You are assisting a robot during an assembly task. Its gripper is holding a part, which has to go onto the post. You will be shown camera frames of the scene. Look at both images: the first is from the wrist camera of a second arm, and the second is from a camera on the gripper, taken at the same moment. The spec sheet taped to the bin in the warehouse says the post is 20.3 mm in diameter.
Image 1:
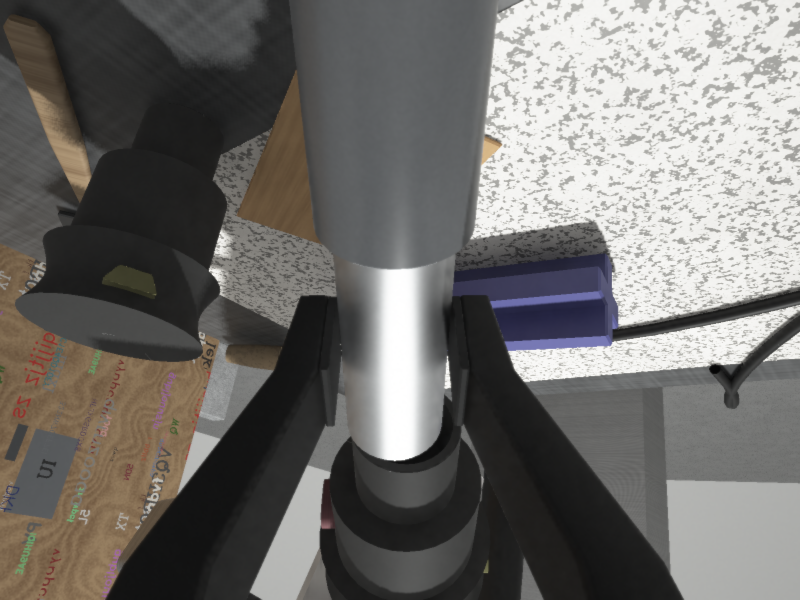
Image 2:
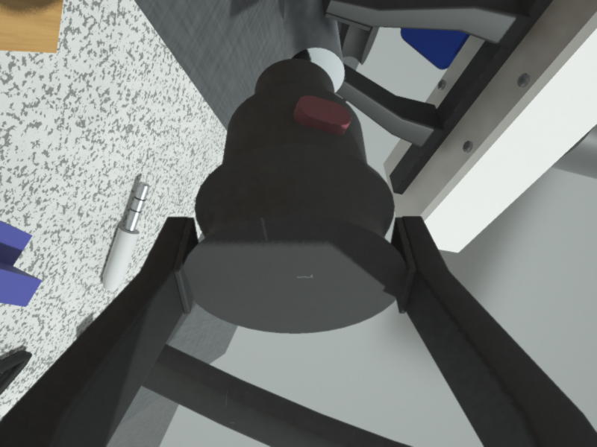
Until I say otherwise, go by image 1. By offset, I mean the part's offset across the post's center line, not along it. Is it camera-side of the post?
No.
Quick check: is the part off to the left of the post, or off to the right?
It's off to the right.
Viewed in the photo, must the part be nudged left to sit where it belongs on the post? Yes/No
Yes
